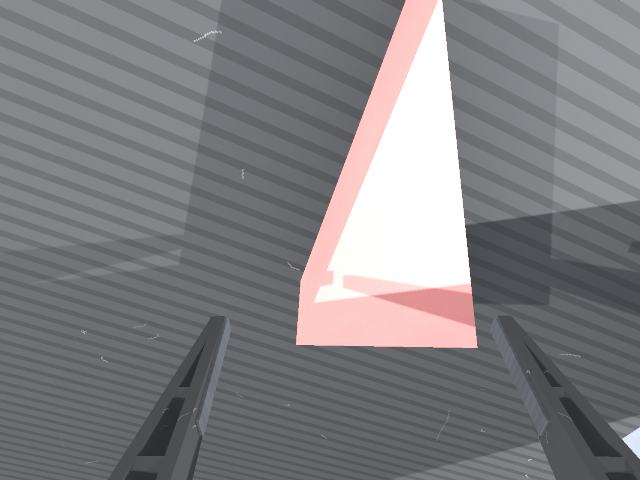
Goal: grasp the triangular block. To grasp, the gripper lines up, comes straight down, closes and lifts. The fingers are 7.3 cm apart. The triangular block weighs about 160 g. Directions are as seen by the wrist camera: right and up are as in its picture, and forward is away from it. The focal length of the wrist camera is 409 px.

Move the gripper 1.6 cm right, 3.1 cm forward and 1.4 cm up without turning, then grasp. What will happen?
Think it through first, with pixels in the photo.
Open fingertips: (294, 265) and (500, 264)
Their height above the table: 3.7 cm
Way in: clear.
The fingers overlap it by 0.3 cm from their tips.
Width at the pads: 5.0 cm
Once gripped, the pads press on it about 15° from head-on.
Weight: about 160 g
Center of mass: (391, 233), 0.3 cm horizontally from the middle of where it's gripped
The pads can hold that.
Answer: It's held firmly, and lifts cleanly.

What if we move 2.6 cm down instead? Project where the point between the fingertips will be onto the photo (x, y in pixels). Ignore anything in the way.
(360, 417)

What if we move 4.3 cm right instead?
(515, 323)

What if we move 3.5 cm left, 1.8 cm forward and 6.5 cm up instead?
(245, 111)

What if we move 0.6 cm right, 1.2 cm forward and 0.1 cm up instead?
(375, 313)
